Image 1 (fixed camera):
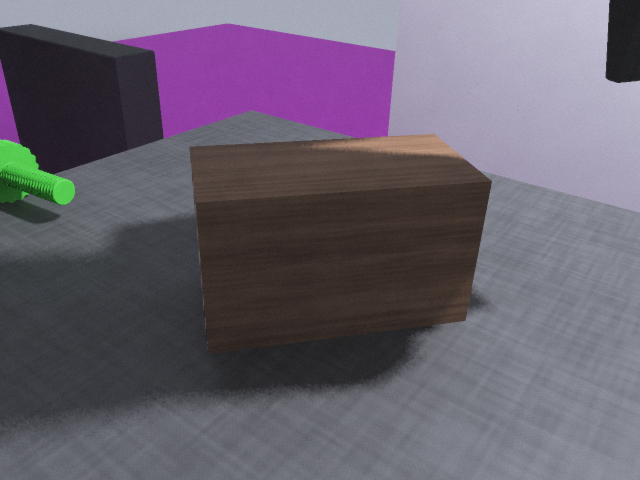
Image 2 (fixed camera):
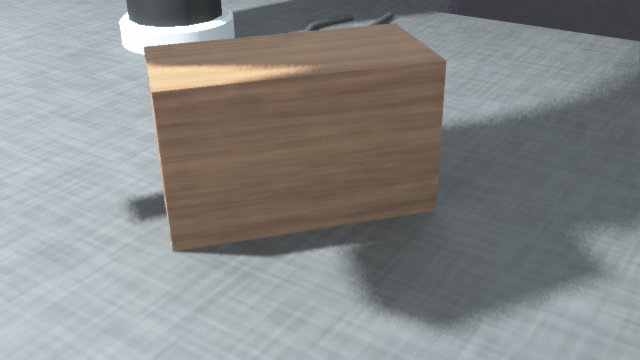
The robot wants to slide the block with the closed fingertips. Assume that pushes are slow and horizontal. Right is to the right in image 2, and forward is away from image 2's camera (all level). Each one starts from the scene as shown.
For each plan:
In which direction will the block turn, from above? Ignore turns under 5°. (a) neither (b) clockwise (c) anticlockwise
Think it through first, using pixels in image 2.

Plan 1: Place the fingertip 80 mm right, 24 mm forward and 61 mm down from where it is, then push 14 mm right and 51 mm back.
Center of mass: (291, 129)
Path: (241, 61) to (262, 98)
Looking along the push, its line passes 14 mm right of the center of mass.
Pushing on the right turns it counterclockwise.
Answer: c

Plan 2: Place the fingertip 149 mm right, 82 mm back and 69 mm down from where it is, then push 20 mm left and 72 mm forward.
Center of mass: (291, 129)
Path: (401, 172) to (342, 100)
Looking along the push, its line passes 24 mm right of the center of mass.
Pushing on the right turns it counterclockwise.
Answer: c

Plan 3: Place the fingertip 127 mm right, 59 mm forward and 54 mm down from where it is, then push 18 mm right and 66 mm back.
Center of mass: (291, 129)
Path: (334, 25) to (376, 65)
Looking along the push, its line passes 40 mm left of the center of mass.
Pushing on the left turns it clockwise.
Answer: b

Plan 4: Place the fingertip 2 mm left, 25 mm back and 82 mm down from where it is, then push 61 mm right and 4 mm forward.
Center of mass: (291, 129)
Path: (51, 144) to (188, 138)
The line of the push goes through the center of mass.
That leaves almost no lever to turn it.
Answer: a

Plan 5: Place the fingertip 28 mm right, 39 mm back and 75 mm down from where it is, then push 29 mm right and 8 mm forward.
Center of mass: (291, 129)
Path: (108, 142) to (178, 133)
The line of the push goes through the center of mass.
That leaves almost no lever to turn it.
Answer: a
